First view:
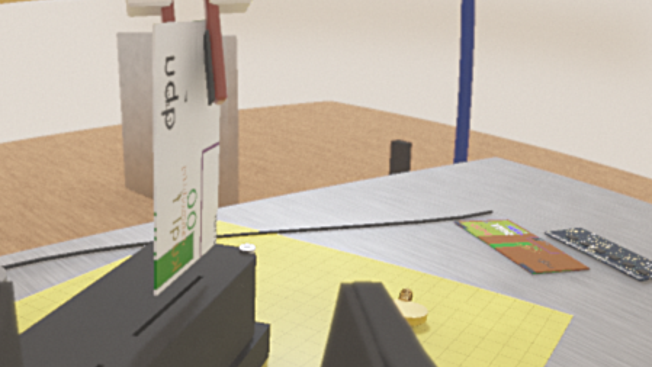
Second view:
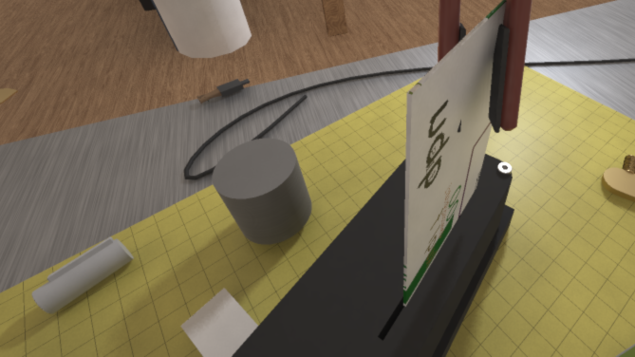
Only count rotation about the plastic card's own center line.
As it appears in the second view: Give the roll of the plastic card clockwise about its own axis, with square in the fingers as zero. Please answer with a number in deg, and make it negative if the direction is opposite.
30
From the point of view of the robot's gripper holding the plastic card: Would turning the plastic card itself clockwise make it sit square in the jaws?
no
